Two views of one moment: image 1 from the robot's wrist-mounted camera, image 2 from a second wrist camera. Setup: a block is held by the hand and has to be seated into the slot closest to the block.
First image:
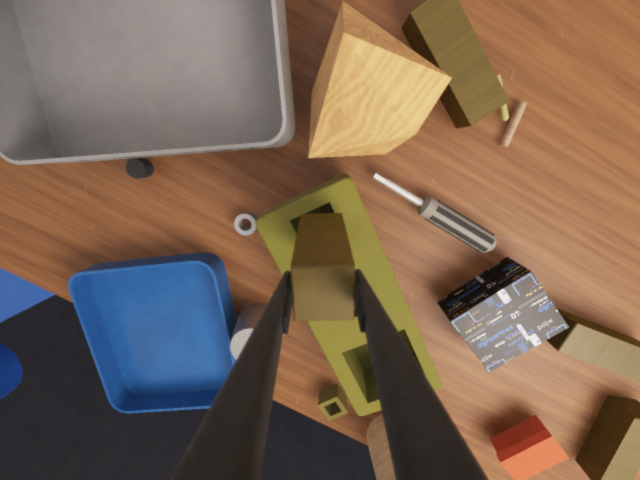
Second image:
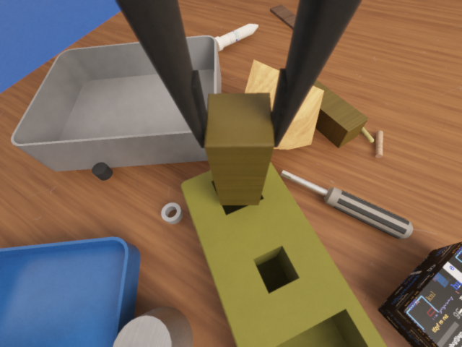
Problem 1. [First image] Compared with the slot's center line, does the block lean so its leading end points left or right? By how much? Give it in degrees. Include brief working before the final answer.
Leading end at (321,232)
50 mm back along its center line: (322,263)
If it were straight, that would be at (318,255)
The difference has a component of 4.4 px right
At about 1.89 px/mm, that's 4.4 / 1.89 = 2.3 mm
Its rear end leans asin(2.3 / 50) = 3° that way, so its leading end points left
=> 3° left
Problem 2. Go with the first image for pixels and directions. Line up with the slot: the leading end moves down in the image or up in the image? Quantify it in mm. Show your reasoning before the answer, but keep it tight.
Leading end at (321,232), slot at (319,231)
Gap along the axis ≈ 3.5 mm
Pushed straight in, it lands at (322,231)
Its miss has a component of 0.1 px down in the image
Scale that way ≈ 1.4 px/mm
Offset = 0.1 / 1.4 = 0.1 mm
=> 0.1 mm up
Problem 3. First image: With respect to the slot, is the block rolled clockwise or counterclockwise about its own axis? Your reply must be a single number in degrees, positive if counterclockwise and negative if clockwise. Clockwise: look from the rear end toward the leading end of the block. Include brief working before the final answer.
Across its leading end, its midline runs from (302,232) to (340,232)
Matched to the slot, that would run from (304,240) to (339,224)
So it's rolled about 24° clockwise
=> -24
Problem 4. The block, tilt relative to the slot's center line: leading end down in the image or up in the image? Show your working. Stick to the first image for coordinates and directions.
Leading end at (321,232)
50 mm back along its center line: (322,263)
If it were straight, that would be at (318,255)
The difference has a component of 8.1 px down in the image
At about 1.79 px/mm, that's 8.1 / 1.79 = 4.5 mm
Its rear end leans asin(4.5 / 50) = 5° that way, so its leading end points up in the image
=> Up
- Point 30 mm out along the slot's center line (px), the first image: (316,243)
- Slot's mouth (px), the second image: (236,189)
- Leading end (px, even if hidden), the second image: (239,187)
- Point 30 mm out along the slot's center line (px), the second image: (234,169)
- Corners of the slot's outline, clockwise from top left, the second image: (211,181), (246,166), (264,198), (226,215)
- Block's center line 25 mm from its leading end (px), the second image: (239,174)
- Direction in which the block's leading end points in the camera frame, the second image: [0.04, 0.41, 0.91]
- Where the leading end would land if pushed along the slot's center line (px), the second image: (239,189)
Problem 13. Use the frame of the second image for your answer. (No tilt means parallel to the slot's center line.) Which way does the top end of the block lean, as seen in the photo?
Right
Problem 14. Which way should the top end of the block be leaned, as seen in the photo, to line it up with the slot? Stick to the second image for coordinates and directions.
Left
